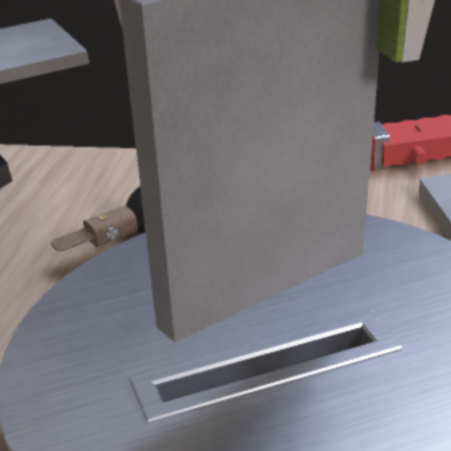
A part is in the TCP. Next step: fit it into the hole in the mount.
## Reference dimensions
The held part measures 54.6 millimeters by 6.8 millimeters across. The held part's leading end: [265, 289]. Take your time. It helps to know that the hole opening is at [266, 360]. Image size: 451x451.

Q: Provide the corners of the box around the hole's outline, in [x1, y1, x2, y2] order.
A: [154, 324, 374, 400]
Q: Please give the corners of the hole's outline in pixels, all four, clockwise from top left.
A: [154, 382], [361, 324], [374, 340], [162, 400]
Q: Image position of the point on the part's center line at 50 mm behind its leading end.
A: [264, 62]
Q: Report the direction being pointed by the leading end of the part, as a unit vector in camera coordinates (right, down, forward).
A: [0.00, 0.75, 0.66]
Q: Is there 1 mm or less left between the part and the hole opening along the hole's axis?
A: No
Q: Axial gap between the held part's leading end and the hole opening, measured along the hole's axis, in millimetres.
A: 22.7 mm
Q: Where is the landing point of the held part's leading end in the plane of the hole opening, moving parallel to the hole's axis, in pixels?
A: [270, 367]
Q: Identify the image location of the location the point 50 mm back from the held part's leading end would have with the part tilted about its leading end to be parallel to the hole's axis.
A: [251, 64]
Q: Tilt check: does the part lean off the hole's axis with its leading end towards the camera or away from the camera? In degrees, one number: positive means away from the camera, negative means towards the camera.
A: -1
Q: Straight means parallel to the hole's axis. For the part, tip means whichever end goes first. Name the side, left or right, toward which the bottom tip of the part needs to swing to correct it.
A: right
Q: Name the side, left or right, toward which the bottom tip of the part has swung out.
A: left
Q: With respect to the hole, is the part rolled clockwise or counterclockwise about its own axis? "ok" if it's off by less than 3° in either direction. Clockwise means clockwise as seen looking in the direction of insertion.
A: Counterclockwise
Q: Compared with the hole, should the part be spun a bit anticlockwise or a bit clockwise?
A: clockwise
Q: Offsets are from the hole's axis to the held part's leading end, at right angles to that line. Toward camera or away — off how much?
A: 2.6 mm toward the camera.
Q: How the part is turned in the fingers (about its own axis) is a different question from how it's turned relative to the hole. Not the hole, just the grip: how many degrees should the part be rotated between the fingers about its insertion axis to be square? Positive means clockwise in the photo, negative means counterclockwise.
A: 19°
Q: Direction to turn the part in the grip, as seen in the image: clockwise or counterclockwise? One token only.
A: clockwise
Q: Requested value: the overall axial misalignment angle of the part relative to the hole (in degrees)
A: 3°
